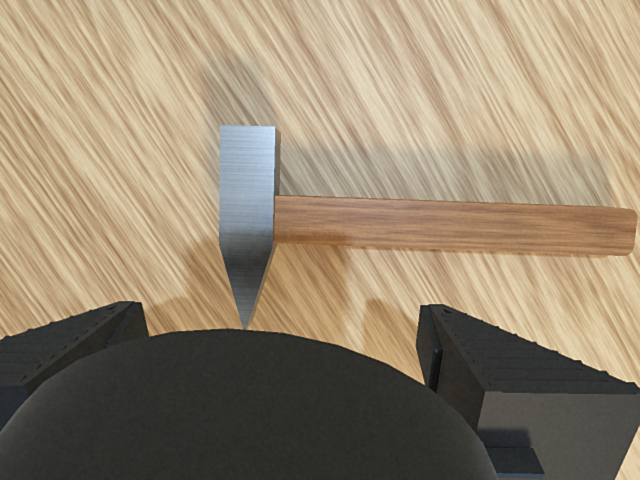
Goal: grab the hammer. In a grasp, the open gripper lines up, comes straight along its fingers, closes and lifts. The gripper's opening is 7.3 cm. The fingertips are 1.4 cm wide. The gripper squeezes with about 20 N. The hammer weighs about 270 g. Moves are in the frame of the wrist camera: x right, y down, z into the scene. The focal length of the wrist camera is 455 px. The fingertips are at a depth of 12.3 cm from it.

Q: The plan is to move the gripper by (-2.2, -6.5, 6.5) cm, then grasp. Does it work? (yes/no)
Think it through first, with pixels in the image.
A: Open fingertips: (153, 136) and (330, 137)
Their height above the table: 1.3 cm
Way in: clear.
The fingers overlap it by 1.2 cm from their tips.
Width at the pads: 2.1 cm
Once gripped, the pads press on it head-on.
Weight: about 270 g
Center of mass: (271, 212)
The pads can hold that.
Answer: yes

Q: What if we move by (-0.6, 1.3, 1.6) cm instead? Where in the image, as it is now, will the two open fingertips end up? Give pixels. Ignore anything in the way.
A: (146, 354) and (385, 357)

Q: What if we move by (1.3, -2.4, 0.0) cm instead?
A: (195, 232) and (466, 234)
